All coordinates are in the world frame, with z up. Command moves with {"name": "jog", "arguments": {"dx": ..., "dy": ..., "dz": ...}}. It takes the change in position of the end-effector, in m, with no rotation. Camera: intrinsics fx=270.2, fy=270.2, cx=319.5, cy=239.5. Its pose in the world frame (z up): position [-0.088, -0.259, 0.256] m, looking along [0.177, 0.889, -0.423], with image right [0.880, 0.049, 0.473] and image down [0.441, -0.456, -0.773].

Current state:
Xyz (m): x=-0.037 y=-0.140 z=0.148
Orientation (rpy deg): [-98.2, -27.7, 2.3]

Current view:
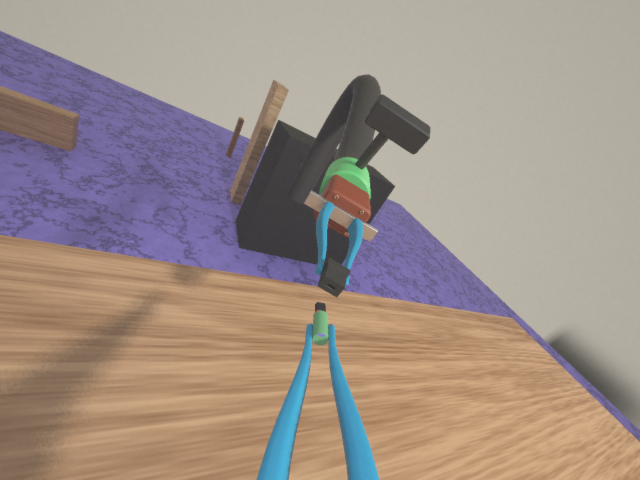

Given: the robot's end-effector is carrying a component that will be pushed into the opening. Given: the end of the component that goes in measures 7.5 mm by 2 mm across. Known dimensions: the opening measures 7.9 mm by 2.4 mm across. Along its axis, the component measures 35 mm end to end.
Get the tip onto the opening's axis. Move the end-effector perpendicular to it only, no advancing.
{"name": "jog", "arguments": {"dx": 0.004, "dy": 0.000, "dz": 0.001}}
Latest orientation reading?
[-98.2, -27.7, 2.3]
